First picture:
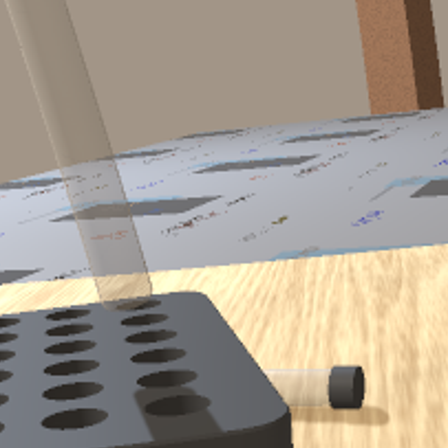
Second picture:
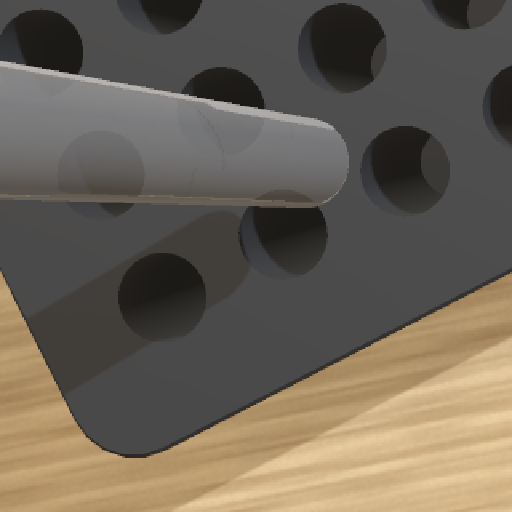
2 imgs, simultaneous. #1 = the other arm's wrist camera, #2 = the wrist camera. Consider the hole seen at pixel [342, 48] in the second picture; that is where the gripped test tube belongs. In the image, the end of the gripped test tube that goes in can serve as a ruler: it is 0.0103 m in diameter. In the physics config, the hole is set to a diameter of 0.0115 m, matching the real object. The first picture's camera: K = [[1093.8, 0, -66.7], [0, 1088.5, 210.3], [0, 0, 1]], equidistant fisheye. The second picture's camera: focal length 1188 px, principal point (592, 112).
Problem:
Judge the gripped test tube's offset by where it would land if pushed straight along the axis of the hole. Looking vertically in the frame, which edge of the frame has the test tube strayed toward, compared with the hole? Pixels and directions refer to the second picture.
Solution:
The bottom edge
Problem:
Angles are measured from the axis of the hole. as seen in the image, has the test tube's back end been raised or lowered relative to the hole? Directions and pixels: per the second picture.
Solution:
it's been raised.
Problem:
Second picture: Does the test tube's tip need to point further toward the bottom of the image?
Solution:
No
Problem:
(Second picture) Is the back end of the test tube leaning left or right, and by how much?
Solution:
Left, 11.4°
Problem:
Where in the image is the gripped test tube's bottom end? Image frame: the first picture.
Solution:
(128, 300)
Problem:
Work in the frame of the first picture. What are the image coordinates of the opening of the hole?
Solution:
(71, 367)
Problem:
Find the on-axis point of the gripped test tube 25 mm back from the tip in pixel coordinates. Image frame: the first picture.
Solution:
(92, 180)
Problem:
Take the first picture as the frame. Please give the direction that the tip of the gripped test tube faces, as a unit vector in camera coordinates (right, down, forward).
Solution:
[0.32, 0.93, 0.21]
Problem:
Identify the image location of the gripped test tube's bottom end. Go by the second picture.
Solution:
(311, 163)
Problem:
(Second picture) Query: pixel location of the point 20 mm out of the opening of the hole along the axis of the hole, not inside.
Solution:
(296, 36)
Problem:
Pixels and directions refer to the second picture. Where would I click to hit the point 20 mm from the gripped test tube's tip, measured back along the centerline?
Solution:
(218, 153)
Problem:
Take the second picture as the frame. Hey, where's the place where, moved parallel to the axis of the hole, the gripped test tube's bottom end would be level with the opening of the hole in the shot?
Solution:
(341, 160)
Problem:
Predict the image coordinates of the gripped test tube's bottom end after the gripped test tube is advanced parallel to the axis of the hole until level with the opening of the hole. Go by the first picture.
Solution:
(136, 367)
